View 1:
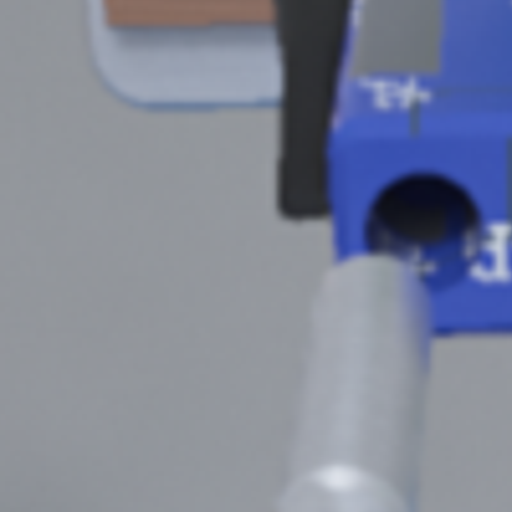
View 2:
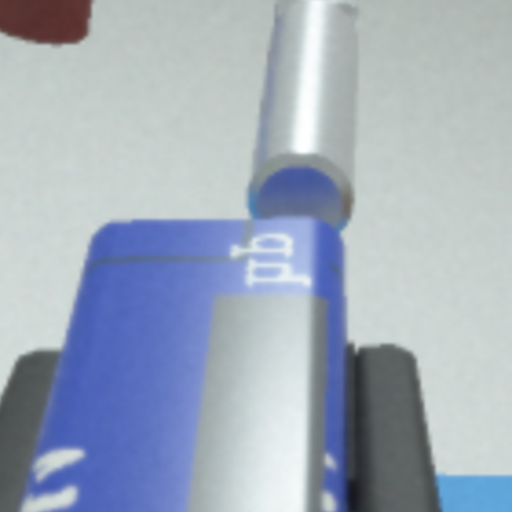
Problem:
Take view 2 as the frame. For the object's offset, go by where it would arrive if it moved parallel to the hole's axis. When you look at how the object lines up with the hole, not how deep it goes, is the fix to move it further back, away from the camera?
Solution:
Yes
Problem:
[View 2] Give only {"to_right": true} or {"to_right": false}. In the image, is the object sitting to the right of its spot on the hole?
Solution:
{"to_right": true}
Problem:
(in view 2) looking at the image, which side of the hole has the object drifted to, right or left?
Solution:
right
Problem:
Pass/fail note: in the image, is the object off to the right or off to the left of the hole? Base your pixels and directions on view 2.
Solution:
Off to the right
